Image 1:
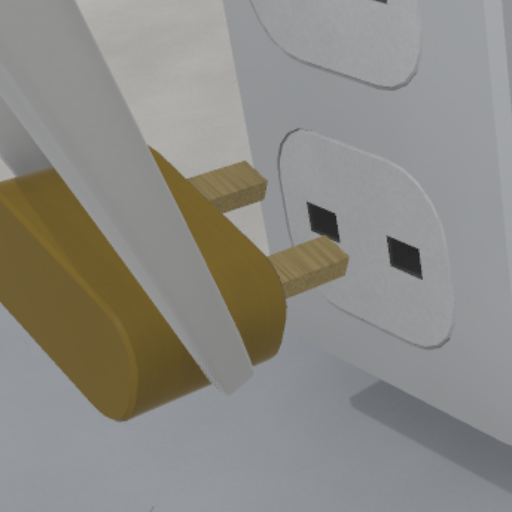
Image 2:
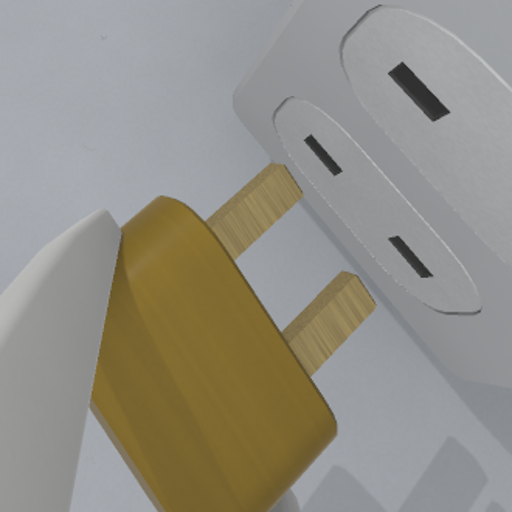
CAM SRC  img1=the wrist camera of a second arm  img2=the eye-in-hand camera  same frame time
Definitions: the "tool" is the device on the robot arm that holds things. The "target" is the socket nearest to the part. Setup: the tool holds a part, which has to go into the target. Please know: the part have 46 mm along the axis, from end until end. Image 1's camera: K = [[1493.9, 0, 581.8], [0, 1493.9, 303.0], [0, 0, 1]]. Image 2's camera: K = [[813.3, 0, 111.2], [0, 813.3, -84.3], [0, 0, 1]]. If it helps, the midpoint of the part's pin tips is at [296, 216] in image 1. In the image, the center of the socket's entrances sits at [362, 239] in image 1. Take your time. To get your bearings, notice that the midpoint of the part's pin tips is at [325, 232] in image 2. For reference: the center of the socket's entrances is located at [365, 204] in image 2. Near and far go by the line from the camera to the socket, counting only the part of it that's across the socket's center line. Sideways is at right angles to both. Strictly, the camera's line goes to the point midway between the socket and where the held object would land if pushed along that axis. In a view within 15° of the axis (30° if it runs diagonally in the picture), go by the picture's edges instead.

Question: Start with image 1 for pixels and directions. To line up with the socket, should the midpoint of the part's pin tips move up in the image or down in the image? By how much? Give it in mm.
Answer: Down, 8.5 mm
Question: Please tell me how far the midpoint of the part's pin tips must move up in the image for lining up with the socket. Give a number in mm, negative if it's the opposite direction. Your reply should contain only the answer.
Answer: -8.5
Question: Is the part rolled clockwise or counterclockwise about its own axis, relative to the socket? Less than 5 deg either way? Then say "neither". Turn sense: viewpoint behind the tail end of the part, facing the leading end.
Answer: Clockwise
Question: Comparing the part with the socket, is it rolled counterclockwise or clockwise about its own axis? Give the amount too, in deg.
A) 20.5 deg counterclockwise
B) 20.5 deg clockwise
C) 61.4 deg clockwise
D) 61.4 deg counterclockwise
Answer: B
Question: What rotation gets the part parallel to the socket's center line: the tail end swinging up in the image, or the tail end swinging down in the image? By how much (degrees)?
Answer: Down, 4.6 deg
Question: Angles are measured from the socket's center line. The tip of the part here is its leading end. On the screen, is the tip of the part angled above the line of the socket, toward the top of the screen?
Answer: No
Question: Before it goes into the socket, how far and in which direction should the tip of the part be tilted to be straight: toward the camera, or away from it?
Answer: 3.7° toward the camera
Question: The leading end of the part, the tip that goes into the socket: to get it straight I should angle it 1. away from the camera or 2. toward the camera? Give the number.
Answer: 2
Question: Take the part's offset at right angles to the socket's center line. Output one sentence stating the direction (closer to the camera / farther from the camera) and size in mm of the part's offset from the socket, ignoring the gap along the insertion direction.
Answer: The part is 2.7 mm closer to the camera.
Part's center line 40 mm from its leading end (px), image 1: [84, 291]
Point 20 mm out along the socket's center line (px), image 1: [270, 285]
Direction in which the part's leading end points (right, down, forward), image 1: [0.67, -0.32, 0.67]
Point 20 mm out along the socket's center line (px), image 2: [284, 279]
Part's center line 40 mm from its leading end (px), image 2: [144, 407]
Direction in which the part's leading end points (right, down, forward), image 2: [0.77, -0.51, 0.38]
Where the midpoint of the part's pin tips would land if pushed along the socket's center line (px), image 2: [372, 189]
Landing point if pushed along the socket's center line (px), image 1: [348, 191]
